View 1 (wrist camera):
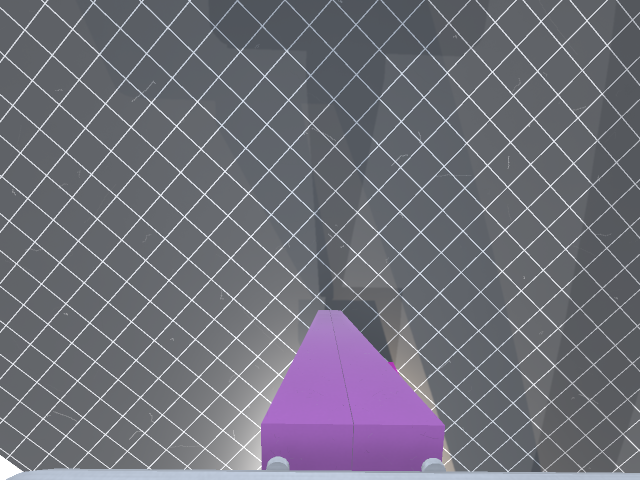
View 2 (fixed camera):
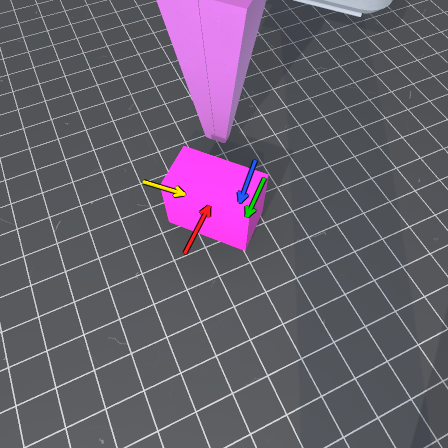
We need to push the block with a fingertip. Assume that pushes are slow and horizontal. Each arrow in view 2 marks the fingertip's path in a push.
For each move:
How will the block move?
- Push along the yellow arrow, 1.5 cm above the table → It slides along with almost no turn.
